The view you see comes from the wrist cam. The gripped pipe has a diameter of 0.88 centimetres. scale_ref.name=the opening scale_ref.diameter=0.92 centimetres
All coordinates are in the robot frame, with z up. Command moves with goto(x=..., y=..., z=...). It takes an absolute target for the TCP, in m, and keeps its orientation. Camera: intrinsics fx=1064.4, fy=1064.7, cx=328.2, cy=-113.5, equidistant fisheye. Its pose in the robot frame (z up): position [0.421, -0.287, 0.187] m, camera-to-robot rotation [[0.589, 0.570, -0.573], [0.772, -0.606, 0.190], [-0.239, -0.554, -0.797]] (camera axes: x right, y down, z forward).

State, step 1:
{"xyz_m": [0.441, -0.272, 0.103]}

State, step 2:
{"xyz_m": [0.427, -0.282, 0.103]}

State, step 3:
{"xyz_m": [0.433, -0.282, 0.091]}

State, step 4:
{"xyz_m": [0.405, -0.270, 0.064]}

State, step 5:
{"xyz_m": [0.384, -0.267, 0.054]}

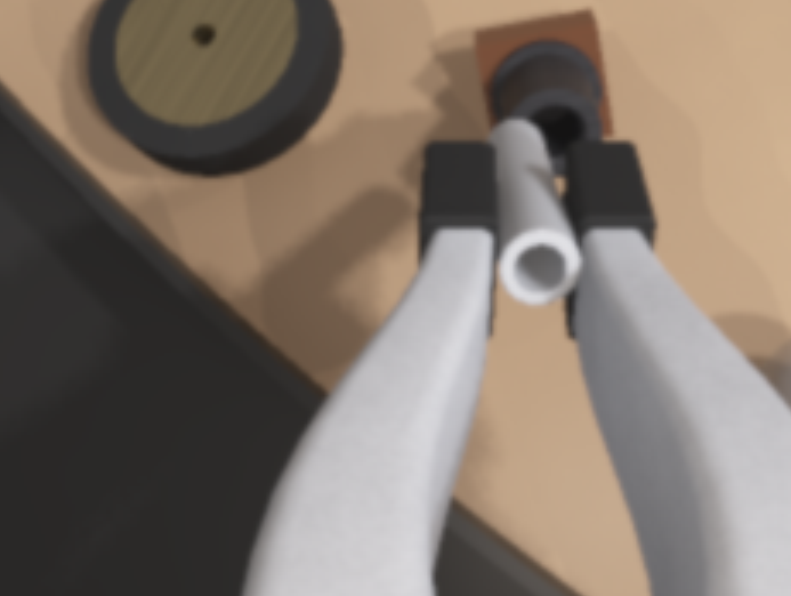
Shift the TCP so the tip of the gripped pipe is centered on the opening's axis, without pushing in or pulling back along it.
goto(x=0.389, y=-0.262, z=0.052)
